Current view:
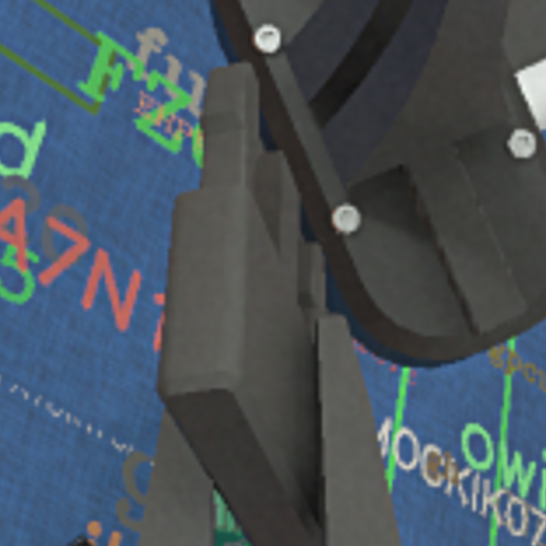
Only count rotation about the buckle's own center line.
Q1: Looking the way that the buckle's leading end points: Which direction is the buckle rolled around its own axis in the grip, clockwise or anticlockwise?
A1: Anticlockwise

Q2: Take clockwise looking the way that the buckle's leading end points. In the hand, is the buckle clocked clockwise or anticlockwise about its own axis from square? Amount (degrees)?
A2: Anticlockwise, 17 degrees
